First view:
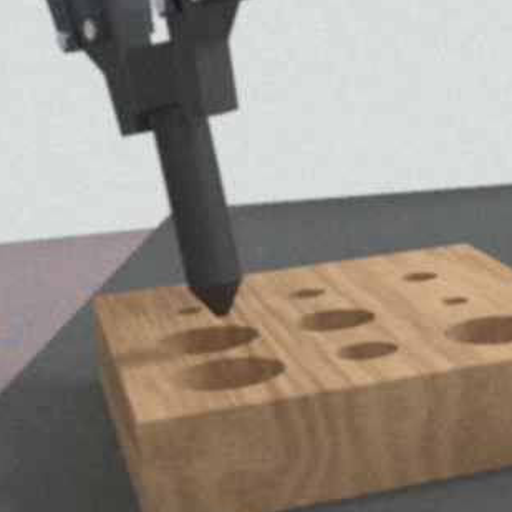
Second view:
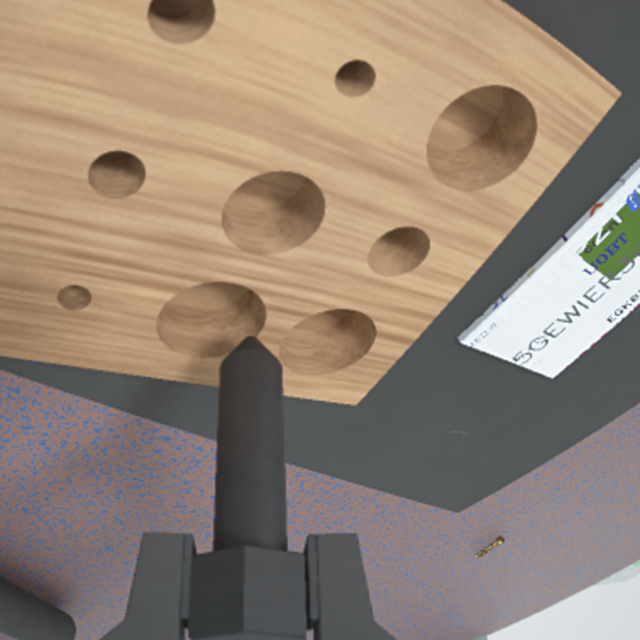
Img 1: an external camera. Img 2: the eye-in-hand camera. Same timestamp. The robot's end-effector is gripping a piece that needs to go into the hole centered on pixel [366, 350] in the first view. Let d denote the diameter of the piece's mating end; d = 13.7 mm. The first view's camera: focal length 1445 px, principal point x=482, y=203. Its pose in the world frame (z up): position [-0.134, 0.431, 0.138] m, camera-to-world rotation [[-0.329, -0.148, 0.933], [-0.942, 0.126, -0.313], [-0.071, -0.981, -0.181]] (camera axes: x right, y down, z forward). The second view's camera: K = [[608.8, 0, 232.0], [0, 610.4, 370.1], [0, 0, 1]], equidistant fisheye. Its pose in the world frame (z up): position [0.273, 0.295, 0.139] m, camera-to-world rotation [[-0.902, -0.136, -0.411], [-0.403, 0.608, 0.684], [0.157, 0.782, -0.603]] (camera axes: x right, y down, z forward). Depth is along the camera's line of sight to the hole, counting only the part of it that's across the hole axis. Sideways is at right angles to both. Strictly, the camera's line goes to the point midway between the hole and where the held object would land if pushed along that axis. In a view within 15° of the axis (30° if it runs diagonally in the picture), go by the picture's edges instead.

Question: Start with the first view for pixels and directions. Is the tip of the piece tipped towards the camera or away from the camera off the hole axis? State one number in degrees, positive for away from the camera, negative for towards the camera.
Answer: -8

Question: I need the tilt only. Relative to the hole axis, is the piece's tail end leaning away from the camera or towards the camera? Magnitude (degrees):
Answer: 8 deg away

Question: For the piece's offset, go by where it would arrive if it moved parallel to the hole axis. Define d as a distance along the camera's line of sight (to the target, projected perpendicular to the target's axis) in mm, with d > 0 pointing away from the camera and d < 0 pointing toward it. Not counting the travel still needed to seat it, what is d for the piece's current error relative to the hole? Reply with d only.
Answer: 19.8

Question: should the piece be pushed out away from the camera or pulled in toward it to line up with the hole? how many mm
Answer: pulled in toward the camera, 19.8 mm

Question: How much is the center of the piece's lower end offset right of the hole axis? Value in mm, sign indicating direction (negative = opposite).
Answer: -33.2

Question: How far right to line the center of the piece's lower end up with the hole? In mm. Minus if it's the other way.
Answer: 33.2

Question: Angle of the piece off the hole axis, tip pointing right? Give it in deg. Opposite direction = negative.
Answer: 7

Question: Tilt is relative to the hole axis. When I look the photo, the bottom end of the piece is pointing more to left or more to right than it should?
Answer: right

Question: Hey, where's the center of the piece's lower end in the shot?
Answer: x=222, y=316

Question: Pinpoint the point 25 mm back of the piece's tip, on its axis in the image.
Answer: x=200, y=216

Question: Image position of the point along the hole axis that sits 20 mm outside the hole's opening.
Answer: x=359, y=268

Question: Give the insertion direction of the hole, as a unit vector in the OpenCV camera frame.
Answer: [0.07, 0.98, 0.18]

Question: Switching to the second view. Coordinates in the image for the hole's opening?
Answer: x=399, y=252

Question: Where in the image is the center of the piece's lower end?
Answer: x=251, y=339

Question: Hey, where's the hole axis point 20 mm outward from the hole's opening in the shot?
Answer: x=431, y=316

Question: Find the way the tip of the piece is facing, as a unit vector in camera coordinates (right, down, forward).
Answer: [0.02, -0.80, 0.60]

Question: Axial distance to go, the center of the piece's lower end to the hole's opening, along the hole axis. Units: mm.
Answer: 7.0 mm

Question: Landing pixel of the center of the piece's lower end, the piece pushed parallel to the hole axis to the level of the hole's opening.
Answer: x=245, y=317

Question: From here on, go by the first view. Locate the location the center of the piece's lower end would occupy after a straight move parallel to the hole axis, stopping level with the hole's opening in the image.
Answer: x=225, y=344

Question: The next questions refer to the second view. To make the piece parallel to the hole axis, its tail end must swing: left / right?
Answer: right

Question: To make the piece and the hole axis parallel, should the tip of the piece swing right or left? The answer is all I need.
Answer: left
